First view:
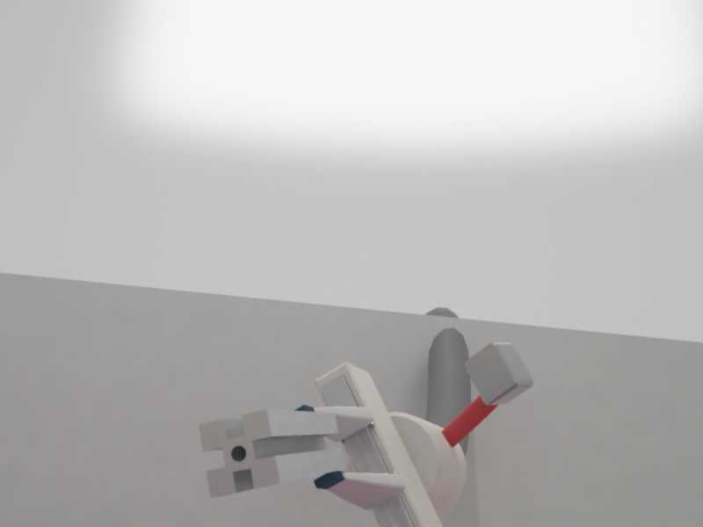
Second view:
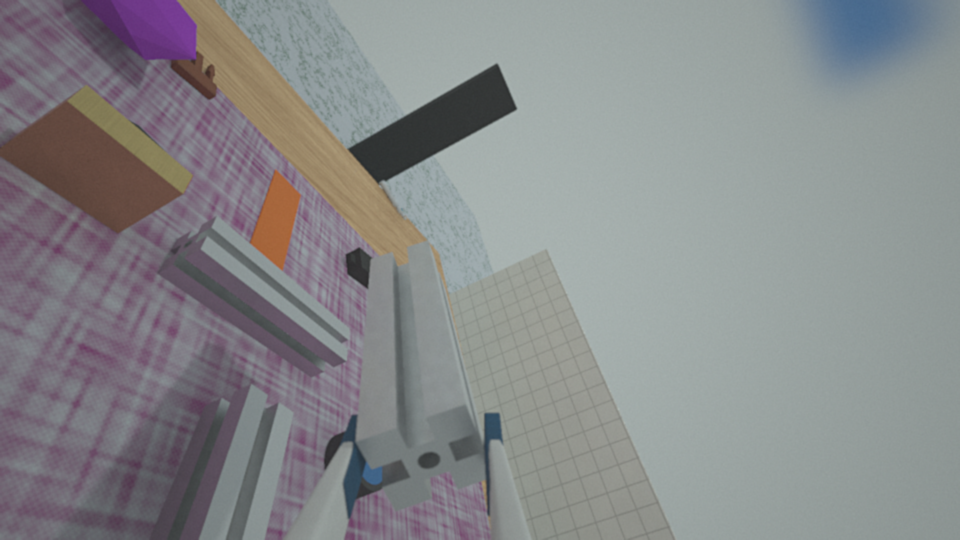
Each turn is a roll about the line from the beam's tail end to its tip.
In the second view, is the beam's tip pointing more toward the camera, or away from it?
away
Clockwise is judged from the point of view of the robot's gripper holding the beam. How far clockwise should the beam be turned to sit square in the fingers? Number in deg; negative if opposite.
+15.3
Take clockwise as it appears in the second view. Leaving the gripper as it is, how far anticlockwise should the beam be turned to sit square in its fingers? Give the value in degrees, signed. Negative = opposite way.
-15.3
